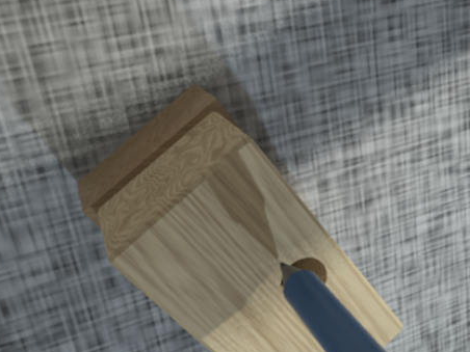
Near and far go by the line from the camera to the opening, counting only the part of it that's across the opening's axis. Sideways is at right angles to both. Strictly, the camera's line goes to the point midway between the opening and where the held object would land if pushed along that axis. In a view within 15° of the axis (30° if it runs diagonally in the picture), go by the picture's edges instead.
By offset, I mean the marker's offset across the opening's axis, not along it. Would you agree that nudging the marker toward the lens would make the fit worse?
Yes
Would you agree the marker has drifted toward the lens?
Yes
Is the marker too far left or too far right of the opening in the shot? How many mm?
Left, 2.4 mm
